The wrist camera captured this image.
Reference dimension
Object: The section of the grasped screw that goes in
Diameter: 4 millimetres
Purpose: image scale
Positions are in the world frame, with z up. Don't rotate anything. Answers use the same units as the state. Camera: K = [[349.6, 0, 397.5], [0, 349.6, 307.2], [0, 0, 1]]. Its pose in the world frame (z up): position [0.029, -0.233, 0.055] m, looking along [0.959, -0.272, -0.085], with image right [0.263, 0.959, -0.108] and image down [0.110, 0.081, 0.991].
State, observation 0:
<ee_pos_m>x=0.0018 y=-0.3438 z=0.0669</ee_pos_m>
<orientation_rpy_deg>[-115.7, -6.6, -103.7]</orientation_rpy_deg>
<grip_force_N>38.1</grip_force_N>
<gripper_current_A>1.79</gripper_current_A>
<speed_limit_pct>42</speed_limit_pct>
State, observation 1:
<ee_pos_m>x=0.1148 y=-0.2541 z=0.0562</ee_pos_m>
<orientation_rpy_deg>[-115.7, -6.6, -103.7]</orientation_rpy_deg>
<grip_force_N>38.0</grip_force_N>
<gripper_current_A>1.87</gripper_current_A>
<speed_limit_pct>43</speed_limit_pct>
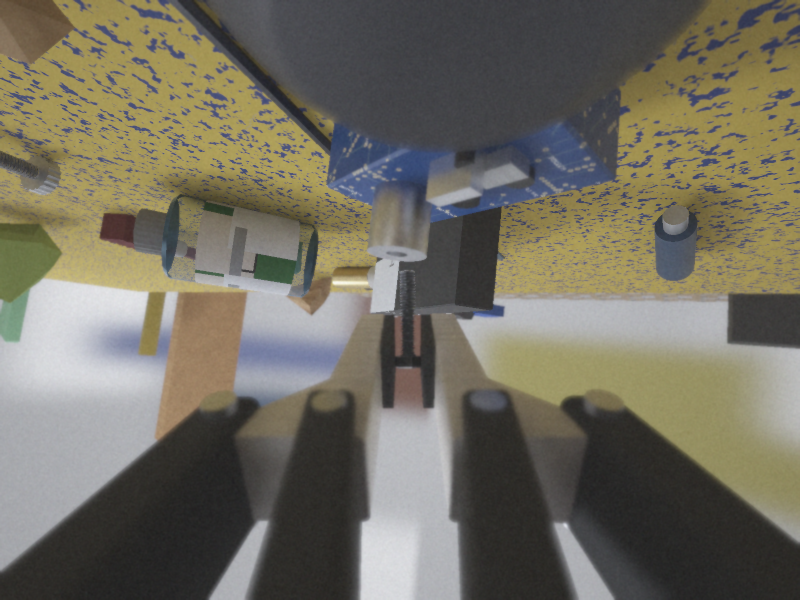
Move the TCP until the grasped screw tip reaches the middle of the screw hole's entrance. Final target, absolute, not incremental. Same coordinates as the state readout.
x=0.1135 y=-0.2568 z=0.0523
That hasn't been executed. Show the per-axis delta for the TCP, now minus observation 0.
x=0.1130 y=0.0897 z=-0.0107
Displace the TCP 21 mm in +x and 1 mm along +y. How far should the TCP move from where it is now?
x=0.0210 y=0.0010 z=0.0000
